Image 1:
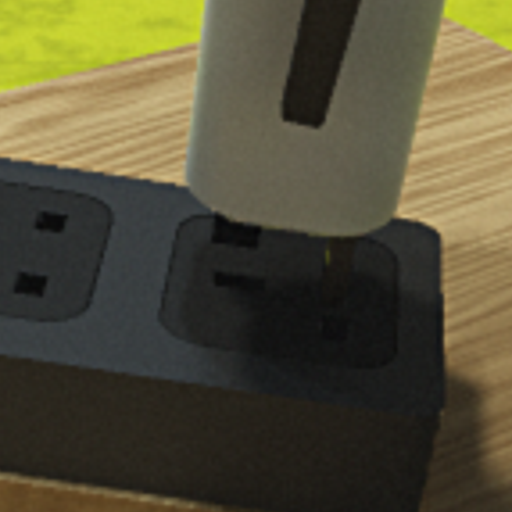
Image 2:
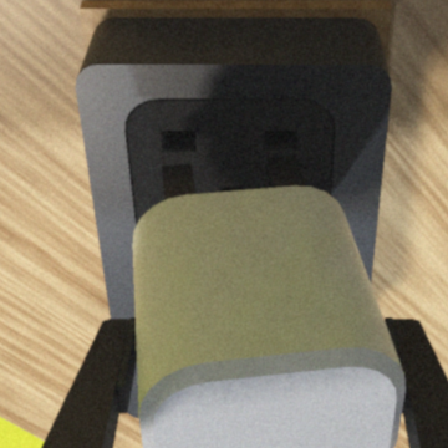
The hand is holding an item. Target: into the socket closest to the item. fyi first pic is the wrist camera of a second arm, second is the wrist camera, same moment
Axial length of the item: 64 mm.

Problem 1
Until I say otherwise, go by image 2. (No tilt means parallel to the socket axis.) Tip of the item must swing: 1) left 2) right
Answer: 2
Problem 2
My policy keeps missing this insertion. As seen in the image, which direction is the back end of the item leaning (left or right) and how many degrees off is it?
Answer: Right, 8 degrees
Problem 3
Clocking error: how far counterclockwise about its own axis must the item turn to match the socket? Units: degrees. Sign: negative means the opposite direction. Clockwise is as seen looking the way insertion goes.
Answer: 0
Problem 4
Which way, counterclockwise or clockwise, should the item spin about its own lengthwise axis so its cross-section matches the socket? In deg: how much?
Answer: 0 deg
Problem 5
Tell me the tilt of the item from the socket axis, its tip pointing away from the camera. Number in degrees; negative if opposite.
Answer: +1
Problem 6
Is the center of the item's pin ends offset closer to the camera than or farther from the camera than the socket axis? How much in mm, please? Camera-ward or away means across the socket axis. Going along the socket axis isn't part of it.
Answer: 2 mm farther
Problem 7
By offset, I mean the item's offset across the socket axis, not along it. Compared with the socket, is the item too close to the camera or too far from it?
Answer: Too far
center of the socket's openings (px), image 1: [283, 287]
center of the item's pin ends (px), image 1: [279, 247]
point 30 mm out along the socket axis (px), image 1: [310, 124]
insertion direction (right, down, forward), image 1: [-0.12, 0.75, 0.65]
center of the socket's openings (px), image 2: [231, 177]
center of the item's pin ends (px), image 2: [230, 203]
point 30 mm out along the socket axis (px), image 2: [227, 264]
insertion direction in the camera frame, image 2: [0.00, -0.61, 0.79]
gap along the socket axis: 7 mm
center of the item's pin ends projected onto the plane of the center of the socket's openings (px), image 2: [231, 184]
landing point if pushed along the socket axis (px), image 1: [272, 285]
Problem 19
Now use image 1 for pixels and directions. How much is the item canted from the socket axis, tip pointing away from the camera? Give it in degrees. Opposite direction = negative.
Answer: +8
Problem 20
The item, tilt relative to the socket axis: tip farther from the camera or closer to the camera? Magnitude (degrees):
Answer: 8 deg farther
